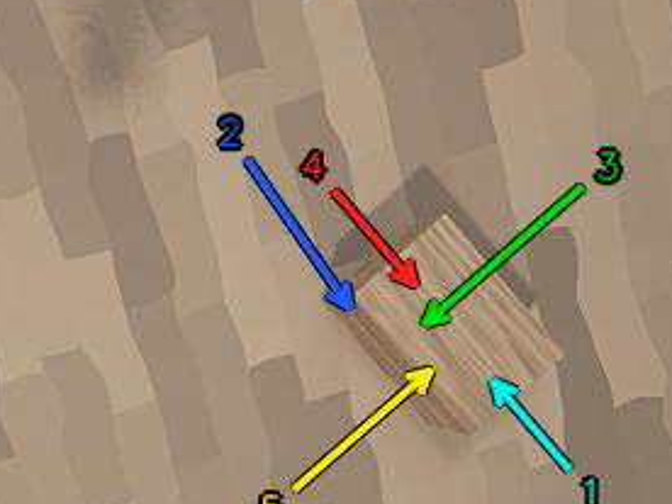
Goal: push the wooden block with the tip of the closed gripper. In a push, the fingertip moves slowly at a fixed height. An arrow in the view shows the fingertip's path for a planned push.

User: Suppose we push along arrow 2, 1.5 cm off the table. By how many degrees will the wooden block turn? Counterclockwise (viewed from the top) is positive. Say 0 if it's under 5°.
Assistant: 11
